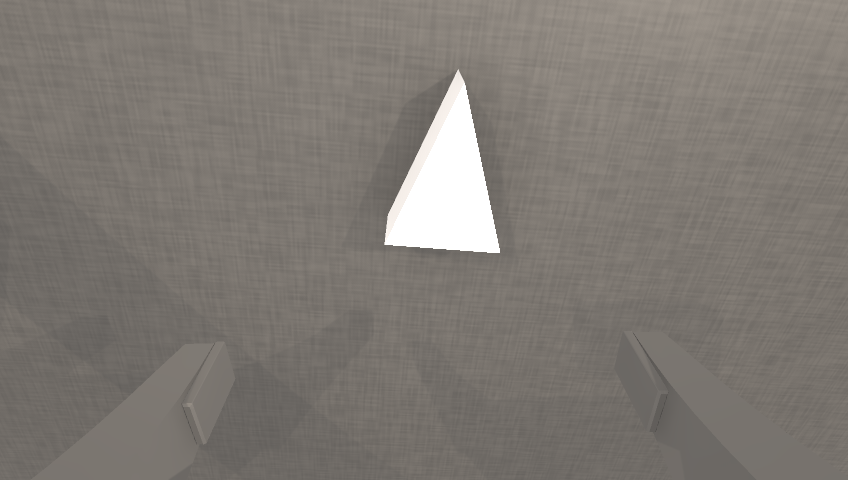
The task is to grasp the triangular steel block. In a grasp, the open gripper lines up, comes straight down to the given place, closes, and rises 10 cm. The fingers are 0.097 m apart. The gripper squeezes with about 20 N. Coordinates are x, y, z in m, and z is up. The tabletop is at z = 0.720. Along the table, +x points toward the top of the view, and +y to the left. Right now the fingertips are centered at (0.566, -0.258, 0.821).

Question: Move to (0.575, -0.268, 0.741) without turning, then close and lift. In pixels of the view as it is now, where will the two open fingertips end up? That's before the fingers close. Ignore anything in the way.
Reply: (323, 199) and (571, 192)

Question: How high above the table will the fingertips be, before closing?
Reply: 0.021 m

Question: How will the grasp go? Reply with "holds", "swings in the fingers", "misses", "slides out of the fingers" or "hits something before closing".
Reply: holds

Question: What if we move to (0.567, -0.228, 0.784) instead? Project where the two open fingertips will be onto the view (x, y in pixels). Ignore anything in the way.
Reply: (175, 277) and (479, 269)

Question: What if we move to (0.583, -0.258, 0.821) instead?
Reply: (217, 307) and (631, 297)
